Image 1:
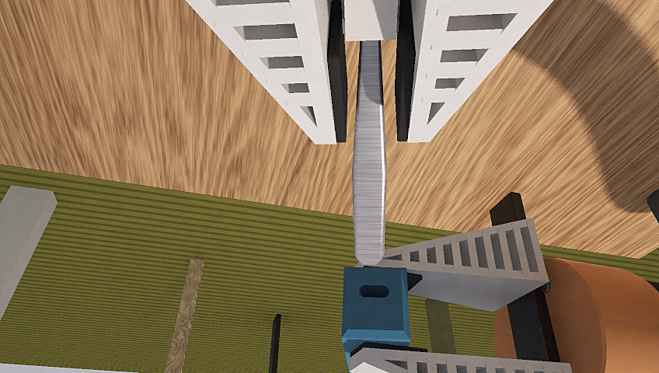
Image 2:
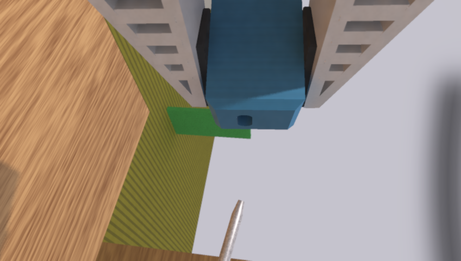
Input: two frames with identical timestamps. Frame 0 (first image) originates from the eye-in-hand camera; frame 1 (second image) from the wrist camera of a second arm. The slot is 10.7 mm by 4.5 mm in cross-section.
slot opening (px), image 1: (373,291)
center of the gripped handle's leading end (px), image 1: (369,262)
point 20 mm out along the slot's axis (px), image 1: (373,267)
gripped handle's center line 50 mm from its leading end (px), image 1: (369,125)
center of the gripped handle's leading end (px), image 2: (241,201)
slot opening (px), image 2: (244,120)
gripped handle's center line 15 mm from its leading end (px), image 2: (225,255)
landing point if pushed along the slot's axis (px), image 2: (243,122)
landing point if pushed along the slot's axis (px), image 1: (369,290)

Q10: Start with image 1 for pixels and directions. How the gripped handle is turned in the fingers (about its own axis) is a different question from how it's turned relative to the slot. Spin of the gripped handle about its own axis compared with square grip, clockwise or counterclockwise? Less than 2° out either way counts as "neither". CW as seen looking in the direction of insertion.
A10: neither

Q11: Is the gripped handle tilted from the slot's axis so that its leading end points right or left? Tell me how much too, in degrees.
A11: left, 1°

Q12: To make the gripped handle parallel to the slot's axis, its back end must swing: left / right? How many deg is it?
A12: left, 1°

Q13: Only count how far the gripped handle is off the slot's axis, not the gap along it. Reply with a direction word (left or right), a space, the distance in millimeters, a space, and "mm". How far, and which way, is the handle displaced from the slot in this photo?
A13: left 1.5 mm

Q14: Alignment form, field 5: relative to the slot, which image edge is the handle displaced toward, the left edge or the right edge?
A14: Left edge

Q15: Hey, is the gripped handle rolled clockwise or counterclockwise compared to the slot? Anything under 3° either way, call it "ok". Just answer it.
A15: ok

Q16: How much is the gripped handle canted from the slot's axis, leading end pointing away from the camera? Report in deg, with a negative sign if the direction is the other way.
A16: -15

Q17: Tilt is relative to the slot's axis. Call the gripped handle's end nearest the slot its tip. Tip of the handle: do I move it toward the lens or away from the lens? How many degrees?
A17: Away from the lens, 15°

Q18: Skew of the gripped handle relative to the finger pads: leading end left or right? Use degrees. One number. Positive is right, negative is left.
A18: -1
